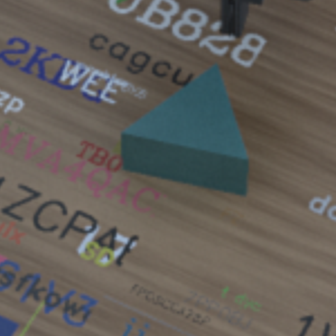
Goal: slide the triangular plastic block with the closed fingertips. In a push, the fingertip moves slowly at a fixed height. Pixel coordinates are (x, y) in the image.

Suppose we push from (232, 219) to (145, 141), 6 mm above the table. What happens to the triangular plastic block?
It slides, and turns clockwise by about 20° (seen from above).
